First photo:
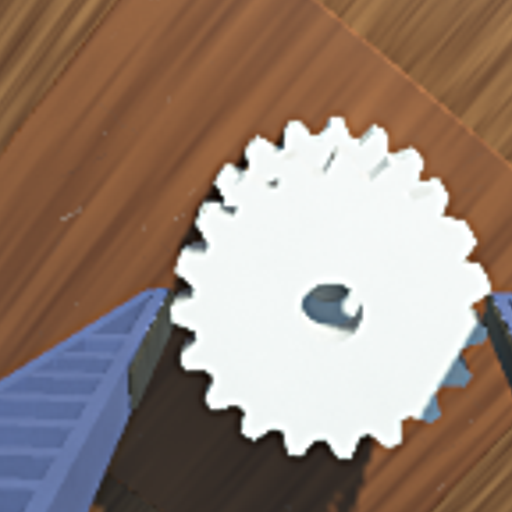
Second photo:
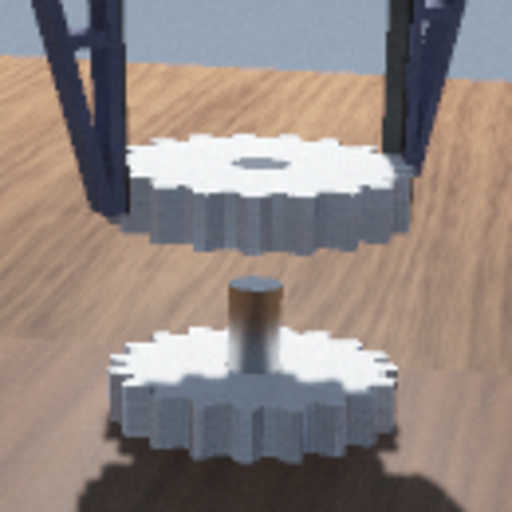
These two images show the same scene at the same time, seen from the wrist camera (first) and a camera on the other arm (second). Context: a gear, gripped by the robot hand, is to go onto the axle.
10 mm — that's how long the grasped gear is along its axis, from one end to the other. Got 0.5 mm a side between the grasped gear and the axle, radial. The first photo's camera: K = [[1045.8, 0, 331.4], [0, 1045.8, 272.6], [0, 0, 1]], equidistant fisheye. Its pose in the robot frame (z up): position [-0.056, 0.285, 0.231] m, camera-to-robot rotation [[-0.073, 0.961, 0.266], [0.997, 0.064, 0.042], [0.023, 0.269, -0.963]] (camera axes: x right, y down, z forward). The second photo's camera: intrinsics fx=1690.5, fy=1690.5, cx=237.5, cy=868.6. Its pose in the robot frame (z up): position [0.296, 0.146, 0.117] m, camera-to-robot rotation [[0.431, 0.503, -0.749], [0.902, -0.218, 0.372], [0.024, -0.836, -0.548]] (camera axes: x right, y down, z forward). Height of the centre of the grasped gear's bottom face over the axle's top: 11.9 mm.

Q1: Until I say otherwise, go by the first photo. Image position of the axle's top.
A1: (328, 277)
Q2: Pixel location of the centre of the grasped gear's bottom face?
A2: (330, 297)
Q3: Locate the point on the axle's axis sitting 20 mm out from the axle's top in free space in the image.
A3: (331, 307)
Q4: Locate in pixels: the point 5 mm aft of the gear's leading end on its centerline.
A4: (330, 305)
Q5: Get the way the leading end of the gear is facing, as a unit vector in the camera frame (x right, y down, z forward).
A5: [-0.02, -0.27, 0.96]
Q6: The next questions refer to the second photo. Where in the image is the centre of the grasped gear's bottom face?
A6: (259, 218)
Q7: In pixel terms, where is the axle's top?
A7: (255, 283)
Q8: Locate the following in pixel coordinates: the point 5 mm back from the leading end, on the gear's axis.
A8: (259, 190)
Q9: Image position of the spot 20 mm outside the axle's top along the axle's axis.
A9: (259, 172)
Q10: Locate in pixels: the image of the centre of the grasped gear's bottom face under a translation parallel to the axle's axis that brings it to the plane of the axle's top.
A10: (257, 284)
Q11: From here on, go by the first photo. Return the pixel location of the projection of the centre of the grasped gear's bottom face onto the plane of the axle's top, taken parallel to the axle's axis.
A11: (328, 279)
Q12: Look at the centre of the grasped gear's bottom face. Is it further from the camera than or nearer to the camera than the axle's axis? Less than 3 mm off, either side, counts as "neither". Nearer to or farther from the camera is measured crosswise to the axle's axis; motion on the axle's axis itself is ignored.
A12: neither
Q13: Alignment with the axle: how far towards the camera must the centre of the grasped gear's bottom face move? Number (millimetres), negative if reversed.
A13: +0.5
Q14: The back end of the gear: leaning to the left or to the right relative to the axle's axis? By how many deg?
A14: 0°
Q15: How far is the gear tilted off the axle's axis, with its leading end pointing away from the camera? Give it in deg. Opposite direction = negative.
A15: 0
